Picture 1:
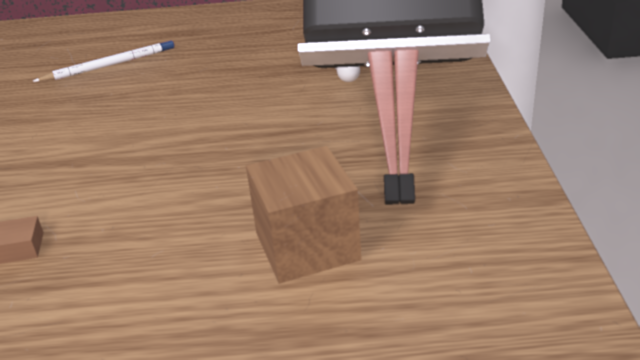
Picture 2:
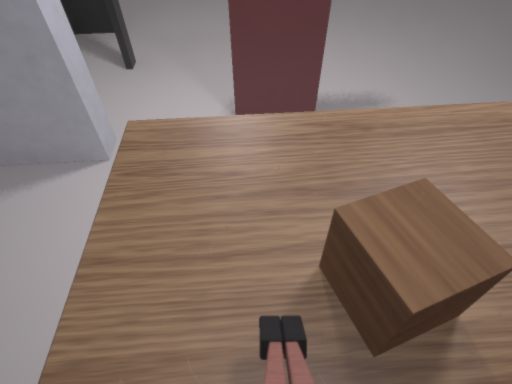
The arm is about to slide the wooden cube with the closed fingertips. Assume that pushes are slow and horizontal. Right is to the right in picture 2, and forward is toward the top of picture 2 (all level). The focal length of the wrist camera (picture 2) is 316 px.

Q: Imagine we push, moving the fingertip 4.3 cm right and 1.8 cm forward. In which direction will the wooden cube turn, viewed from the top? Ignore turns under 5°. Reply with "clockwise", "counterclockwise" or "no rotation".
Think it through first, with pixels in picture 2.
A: The push goes from [280, 324] to [366, 287].
In picture 2, it goes mostly right.
The center of mass is at [400, 265]. Projected to the push's height, it's at [392, 277].
The push's line passes through the center of mass.
Pushing right, through the center of mass, slides it with almost no turn.
Answer: no rotation

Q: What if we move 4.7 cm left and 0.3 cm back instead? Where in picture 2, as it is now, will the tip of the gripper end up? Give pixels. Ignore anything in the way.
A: [175, 331]

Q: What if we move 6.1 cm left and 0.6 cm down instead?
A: [149, 329]

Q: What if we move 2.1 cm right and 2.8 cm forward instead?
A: [317, 268]

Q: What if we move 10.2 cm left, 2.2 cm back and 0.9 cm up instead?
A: [17, 376]
